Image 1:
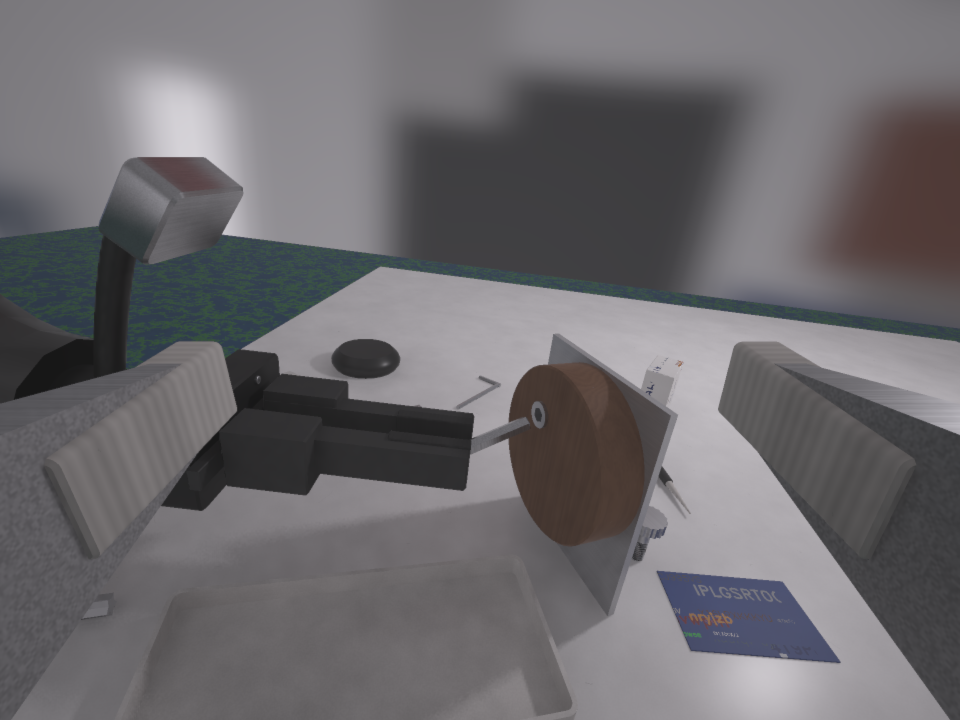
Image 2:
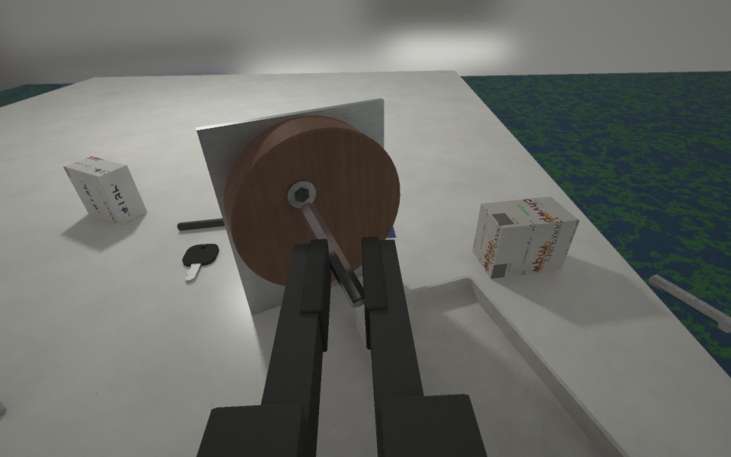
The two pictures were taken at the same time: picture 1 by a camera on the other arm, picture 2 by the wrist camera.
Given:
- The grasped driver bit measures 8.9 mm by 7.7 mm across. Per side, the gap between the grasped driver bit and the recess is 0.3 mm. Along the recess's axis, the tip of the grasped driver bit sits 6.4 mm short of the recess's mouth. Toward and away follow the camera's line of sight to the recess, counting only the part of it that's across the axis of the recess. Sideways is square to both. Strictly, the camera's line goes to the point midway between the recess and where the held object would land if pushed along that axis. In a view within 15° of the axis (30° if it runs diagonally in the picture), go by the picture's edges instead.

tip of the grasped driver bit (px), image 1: (527, 422)
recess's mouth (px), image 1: (538, 414)
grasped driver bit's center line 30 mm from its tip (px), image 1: (482, 441)
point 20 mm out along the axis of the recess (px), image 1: (508, 418)
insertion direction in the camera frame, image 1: [0.93, -0.06, 0.37]
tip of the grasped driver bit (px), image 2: (306, 207)
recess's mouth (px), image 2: (302, 194)
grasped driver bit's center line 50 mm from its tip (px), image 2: (347, 279)
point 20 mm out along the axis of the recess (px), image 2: (314, 211)
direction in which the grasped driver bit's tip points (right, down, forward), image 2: [-0.47, -0.70, 0.53]
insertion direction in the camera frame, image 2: [-0.45, -0.49, 0.74]
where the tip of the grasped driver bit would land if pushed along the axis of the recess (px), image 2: (302, 202)
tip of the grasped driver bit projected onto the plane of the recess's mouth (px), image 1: (536, 421)
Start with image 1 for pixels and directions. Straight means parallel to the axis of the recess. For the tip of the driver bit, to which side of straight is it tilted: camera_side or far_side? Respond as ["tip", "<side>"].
["tip", "camera_side"]
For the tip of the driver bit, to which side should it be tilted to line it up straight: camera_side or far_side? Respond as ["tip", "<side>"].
["tip", "far_side"]
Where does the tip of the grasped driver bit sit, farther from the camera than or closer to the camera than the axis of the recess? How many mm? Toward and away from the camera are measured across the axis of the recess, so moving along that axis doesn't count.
farther, 2.8 mm
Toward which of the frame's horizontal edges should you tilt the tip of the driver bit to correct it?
Toward the bottom edge
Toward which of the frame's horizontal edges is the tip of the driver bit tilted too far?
Toward the top edge
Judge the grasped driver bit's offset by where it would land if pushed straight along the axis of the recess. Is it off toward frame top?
No
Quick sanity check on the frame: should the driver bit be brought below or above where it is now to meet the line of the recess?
Above
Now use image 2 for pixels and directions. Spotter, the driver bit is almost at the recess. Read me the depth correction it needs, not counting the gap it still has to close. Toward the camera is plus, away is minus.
+4.2 mm
